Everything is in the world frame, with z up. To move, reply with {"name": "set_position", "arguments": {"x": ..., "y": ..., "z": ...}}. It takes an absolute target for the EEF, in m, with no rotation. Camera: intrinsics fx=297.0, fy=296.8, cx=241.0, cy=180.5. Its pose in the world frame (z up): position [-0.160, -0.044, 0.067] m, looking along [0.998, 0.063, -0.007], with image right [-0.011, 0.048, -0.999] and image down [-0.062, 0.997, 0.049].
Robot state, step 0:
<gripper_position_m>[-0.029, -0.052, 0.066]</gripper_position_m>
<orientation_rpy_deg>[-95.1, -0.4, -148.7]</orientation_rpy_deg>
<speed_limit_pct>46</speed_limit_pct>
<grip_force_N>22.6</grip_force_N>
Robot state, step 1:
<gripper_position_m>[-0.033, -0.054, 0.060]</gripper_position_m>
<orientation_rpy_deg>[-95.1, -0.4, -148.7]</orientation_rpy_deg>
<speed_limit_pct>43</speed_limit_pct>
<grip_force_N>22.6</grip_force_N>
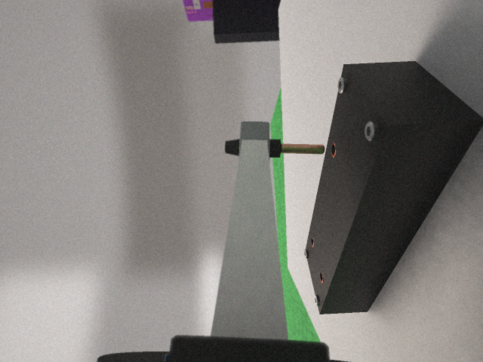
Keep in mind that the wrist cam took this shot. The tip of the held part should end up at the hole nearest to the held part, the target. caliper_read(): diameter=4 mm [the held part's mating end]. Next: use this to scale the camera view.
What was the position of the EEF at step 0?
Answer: [-0.029, -0.052, 0.066]
